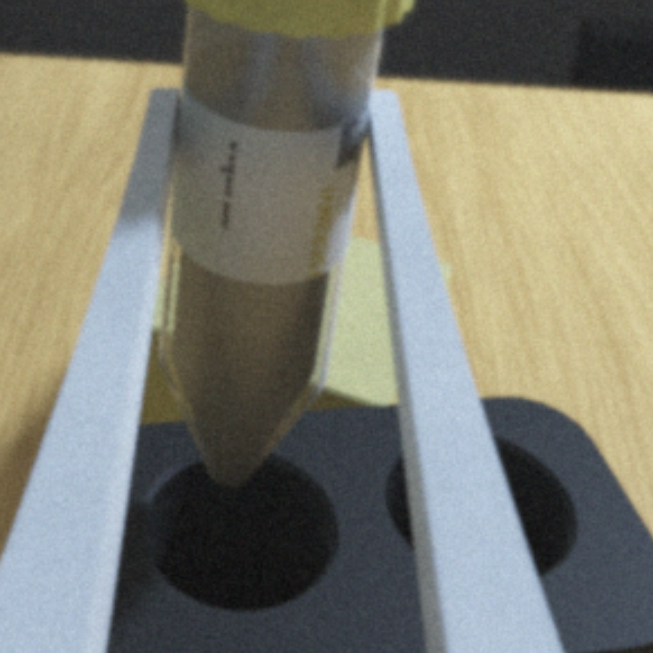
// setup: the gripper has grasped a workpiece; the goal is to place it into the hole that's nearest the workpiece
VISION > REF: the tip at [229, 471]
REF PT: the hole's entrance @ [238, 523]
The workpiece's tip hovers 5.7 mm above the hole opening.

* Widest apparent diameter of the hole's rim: 189 px
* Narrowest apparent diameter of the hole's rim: 153 px
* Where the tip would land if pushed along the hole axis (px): [227, 501]
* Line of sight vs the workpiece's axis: 43.4°
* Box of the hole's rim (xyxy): [144, 452, 332, 606]
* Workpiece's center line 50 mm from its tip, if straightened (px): [246, 172]
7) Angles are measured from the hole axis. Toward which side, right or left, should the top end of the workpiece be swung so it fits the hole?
left
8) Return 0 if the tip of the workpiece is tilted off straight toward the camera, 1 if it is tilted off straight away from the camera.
1
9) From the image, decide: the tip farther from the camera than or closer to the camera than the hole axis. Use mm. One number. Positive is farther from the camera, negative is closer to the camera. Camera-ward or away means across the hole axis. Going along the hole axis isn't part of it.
4
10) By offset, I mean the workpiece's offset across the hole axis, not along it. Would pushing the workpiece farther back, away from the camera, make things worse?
Yes
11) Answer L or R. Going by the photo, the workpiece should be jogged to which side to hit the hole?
R
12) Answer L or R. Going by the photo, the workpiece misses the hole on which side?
L
